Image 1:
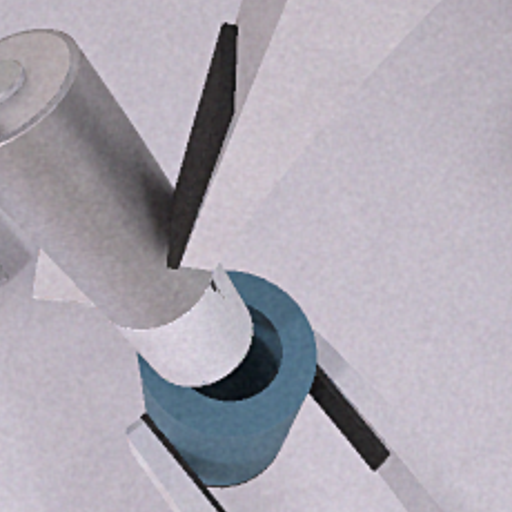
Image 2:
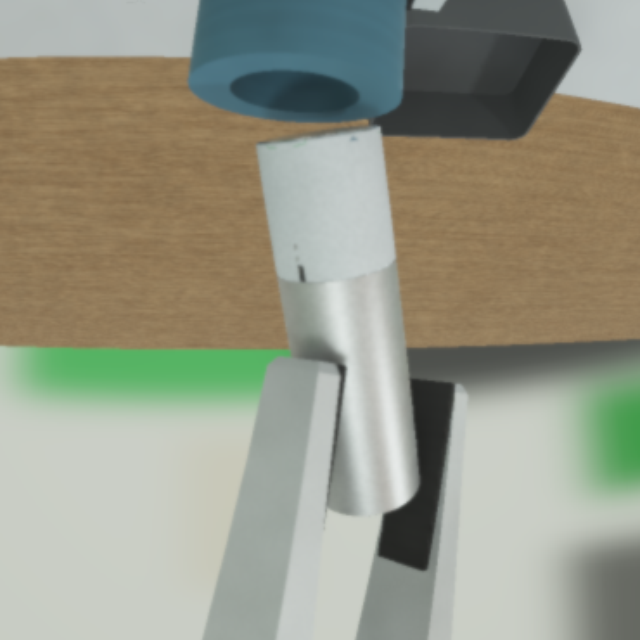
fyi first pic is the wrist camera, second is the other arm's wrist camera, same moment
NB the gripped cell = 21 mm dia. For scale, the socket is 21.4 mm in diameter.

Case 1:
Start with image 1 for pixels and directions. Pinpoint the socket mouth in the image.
(227, 349)
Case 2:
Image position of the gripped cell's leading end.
(199, 337)
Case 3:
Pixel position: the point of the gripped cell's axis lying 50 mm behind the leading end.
(76, 177)
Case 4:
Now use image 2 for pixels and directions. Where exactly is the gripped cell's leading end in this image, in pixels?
(317, 132)
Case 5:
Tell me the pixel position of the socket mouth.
(294, 93)
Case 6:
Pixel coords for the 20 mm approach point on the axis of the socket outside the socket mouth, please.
(284, 213)
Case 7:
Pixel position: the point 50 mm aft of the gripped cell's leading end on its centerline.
(355, 401)
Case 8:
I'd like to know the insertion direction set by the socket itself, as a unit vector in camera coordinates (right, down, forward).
[0.06, -1.00, 0.04]
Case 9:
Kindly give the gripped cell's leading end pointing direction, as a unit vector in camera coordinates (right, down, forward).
[-0.13, -0.95, -0.27]
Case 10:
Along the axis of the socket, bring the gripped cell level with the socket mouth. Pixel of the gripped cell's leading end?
(319, 101)
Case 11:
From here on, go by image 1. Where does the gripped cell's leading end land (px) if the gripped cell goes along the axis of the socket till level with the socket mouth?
(198, 347)
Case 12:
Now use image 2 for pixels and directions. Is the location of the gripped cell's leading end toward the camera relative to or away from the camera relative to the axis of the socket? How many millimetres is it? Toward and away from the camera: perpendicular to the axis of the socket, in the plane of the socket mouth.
away, 3.6 mm
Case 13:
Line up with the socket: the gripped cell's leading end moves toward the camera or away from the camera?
toward
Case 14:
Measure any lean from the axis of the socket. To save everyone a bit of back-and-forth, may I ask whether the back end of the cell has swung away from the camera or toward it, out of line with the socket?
Away
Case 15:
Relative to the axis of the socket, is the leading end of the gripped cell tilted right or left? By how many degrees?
left, 12°
